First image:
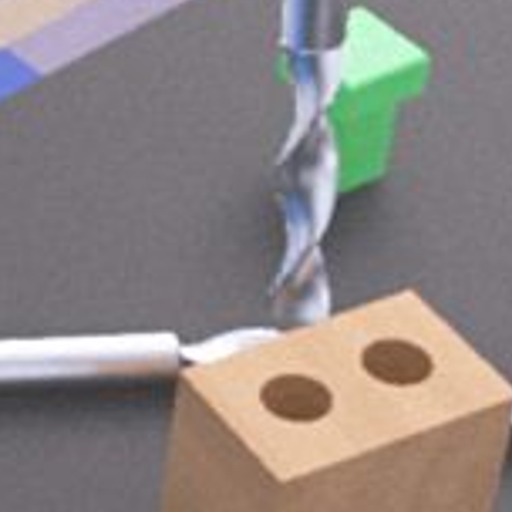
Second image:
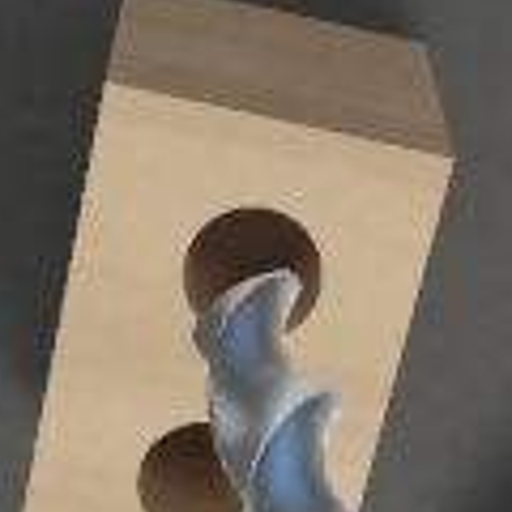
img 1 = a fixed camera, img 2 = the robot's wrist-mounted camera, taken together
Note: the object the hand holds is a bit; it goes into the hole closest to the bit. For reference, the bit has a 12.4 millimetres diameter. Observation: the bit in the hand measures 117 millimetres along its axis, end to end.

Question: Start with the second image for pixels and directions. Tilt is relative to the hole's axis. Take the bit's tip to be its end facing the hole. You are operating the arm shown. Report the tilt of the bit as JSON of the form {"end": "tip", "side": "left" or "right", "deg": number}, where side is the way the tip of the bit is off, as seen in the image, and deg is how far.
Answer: {"end": "tip", "side": "left", "deg": 6}
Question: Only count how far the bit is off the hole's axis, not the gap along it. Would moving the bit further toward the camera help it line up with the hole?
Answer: No
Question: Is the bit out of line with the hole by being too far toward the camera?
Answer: Yes
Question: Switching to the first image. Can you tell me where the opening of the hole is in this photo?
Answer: [296, 397]
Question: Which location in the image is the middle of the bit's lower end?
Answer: [297, 312]
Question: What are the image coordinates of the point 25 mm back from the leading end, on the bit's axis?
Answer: [303, 211]
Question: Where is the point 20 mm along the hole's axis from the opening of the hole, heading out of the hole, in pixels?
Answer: [308, 327]
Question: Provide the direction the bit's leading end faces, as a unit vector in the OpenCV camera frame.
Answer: [0.08, 0.79, 0.60]
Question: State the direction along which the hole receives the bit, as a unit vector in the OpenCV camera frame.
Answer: [0.02, 0.74, 0.67]
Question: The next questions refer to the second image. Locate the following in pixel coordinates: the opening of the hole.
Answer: [252, 276]
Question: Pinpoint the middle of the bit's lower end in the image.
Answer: [245, 310]
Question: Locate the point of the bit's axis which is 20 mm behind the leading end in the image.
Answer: [267, 383]
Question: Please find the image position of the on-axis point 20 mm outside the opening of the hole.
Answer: [252, 338]
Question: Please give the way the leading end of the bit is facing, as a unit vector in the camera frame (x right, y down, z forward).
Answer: [-0.08, -0.53, 0.85]
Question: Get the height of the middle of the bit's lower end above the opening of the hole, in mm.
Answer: 27 mm
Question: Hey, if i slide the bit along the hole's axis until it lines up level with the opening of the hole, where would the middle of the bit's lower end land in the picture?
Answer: [246, 227]
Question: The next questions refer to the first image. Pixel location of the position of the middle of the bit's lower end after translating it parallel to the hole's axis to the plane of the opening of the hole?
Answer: [280, 410]
